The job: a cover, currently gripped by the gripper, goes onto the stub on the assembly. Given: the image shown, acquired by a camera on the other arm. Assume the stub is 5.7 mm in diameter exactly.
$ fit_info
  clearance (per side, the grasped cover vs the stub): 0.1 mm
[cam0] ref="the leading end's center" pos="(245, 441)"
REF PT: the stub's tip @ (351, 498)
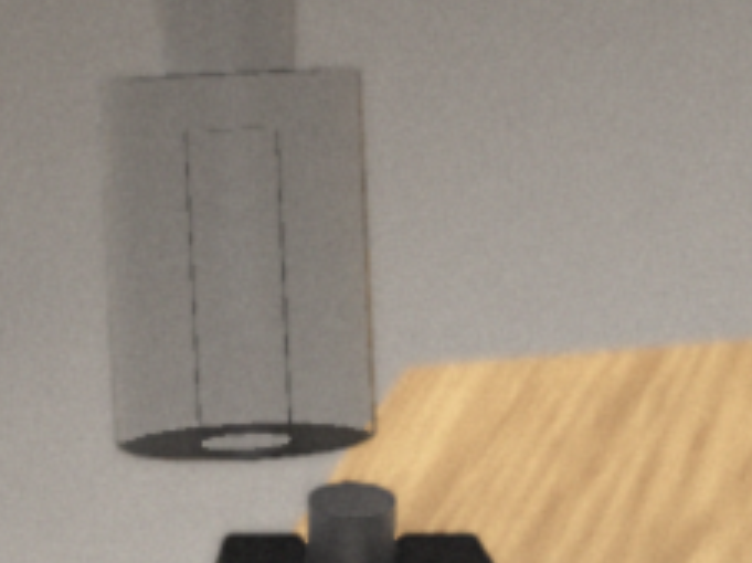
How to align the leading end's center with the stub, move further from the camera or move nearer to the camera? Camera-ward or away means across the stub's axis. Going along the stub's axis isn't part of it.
Nearer
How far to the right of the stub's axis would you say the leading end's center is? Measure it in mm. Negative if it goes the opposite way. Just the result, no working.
-7
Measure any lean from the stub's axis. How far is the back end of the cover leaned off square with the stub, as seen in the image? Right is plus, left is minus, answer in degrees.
-3°
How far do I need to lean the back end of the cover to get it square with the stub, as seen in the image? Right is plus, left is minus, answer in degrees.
3°
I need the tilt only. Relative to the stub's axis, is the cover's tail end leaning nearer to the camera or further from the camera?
Further
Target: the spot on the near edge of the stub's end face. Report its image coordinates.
(352, 517)
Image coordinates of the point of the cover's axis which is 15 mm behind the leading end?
(234, 204)
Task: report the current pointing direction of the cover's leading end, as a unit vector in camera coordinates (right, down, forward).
[0.05, 1.00, 0.06]
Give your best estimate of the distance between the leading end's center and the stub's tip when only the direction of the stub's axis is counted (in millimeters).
3
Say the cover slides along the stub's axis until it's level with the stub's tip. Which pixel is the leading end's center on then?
(245, 479)
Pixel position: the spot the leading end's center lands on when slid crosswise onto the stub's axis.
(352, 460)
